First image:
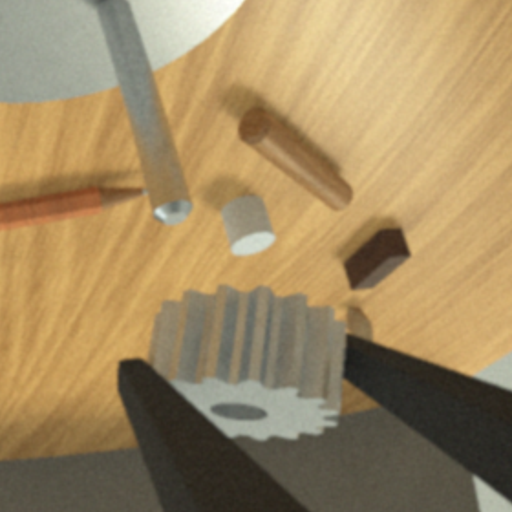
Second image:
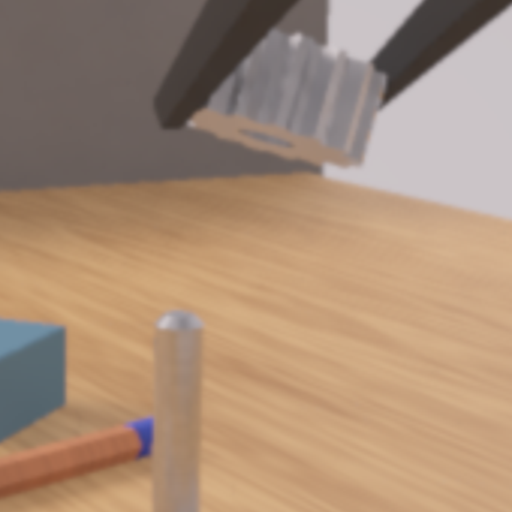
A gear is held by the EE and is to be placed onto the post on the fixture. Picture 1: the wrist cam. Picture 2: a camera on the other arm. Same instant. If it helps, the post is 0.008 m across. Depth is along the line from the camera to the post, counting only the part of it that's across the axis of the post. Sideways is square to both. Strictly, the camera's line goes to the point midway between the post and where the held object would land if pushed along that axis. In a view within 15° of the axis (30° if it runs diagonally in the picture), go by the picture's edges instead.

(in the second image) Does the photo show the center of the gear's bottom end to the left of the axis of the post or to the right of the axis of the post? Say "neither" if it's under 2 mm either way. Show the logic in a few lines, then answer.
Leading end at (265, 138), post at (179, 313)
Gap along the axis ≈ 30.4 mm
Pushed straight on, it lands at (259, 340)
Its miss has a component of 80.3 px to the right
Scale that way ≈ 6.47 px/mm
Offset = 80.3 / 6.47 = 12.4 mm
So: right

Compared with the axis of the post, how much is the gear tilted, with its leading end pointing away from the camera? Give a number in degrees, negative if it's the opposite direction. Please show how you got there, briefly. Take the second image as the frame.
If it were straight, the gear would be seen about 84° from end-on
It's seen about 98° from end-on
Its back end leans 98 - 84 = 14° further from the camera, so its leading end points nearer to the camera
So: -14

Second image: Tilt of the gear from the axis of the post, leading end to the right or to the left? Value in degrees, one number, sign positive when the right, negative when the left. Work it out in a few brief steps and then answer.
Leading end at (265, 138)
10 mm back along its center line: (284, 73)
If it were straight, that would be at (267, 69)
The difference has a component of 17.3 px to the right
At about 6.86 px/mm, that's 17.3 / 6.86 = 2.5 mm
Its back end leans asin(2.5 / 10) = 14° that way, so its leading end points to the left
So: -14

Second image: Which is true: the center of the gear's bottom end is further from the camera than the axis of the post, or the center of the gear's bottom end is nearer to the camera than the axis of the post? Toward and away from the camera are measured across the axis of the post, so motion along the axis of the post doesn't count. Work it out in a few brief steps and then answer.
The second image: leading end at (265, 138), post at (179, 313)
The first image: leading end at (250, 327), post at (175, 218)
Let g be the gap along the axis, d the offset away from the second image's camera, and s the offset to the right in the second image
s ≈ 12.4 mm
In the second image it looks 25.8 mm out along the axis: 0.97 g + 0.22 d - 0.01 s = 25.8
In the first image it looks 7.4 mm across the axis (right is positive): -0.85 d - 0.53 s = 7.4
Solving: g = 30.5 mm, d = -16.4 mm
So: nearer

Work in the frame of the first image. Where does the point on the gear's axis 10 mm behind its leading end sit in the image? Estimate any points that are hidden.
(241, 391)

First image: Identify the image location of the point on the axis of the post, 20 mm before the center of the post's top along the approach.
(198, 317)

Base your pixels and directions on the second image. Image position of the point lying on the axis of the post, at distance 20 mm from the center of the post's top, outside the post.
(182, 189)

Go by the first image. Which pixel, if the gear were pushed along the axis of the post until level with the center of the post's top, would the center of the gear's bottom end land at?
(203, 157)

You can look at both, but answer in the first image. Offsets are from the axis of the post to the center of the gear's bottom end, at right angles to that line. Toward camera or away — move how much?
19.1 mm away from the camera.

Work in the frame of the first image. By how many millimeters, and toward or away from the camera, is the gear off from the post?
19.1 mm toward the camera.

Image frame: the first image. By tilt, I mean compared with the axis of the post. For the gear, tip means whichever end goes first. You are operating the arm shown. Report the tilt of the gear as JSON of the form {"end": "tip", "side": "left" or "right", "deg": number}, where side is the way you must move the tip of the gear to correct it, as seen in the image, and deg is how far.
{"end": "tip", "side": "left", "deg": 20}

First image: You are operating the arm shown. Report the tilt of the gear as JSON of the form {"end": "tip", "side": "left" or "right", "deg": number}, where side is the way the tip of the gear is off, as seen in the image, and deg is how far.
{"end": "tip", "side": "right", "deg": 20}
